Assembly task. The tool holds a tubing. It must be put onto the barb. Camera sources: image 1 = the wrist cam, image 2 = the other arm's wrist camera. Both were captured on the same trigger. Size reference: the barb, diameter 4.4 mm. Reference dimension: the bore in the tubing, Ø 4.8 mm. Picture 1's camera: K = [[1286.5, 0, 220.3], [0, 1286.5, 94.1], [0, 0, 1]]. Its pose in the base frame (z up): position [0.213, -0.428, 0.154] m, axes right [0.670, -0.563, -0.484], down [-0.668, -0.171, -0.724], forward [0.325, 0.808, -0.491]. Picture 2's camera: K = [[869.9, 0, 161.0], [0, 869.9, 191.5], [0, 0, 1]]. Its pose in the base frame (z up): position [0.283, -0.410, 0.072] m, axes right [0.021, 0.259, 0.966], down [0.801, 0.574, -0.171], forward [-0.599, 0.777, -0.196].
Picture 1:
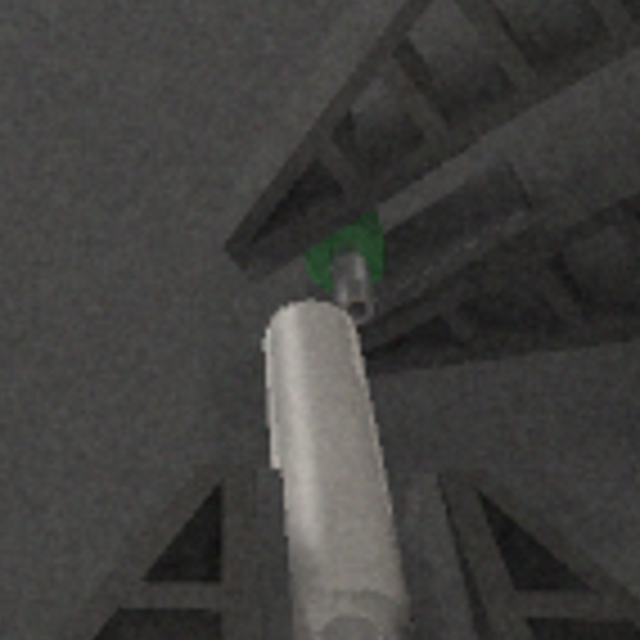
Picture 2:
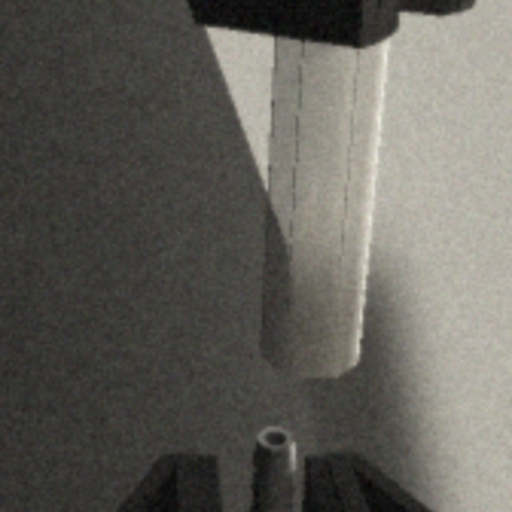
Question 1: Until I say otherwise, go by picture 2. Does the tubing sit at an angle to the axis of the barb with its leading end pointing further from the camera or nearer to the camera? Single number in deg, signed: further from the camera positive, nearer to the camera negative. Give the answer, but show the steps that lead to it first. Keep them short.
Leading end at (308, 353)
20 mm back along its center line: (322, 161)
If it were straight, that would be at (322, 161)
The difference has a component of 0.0 px further from the camera
At about 3.66 px/mm, that's 0.0 / 3.66 = 0.0 mm
Its tail end leans asin(0.0 / 20) = 0° that way
Answer: 0
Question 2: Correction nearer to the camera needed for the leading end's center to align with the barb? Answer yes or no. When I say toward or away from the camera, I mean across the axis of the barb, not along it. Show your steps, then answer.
Picture 2: leading end at (308, 353), barb at (275, 438)
Picture 1: leading end at (310, 340), barb at (357, 310)
Let g be the gap along the axis, d the offset away from picture 2's camera, and s the offset to the right in picture 2
s ≈ 2.7 mm
In picture 2 it looks 8.3 mm out along the axis: 0.8 g + 0.6 d - 0.01 s = 8.3
In picture 1 it looks -5.3 mm across the axis (right is positive): -0.97 d - 0.25 s = -5.3
Solving: g = 6.8 mm, d = 4.8 mm
Answer: Yes
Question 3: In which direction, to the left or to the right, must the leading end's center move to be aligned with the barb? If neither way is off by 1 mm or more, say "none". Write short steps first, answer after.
Leading end at (308, 353), barb at (275, 438)
Gap along the axis ≈ 6.9 mm
Pushed straight on, it lands at (304, 411)
Its miss has a component of 27.3 px to the right
Scale that way ≈ 10.24 px/mm
Offset = 27.3 / 10.24 = 2.7 mm
Answer: Left
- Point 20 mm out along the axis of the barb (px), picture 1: (378, 414)
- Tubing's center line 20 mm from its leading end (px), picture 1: (325, 456)
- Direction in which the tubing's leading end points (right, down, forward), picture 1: [0.00, -0.32, 0.95]
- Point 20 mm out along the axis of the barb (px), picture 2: (286, 251)
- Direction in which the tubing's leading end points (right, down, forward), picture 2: [0.00, 0.93, 0.37]
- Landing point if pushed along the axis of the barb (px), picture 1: (306, 308)
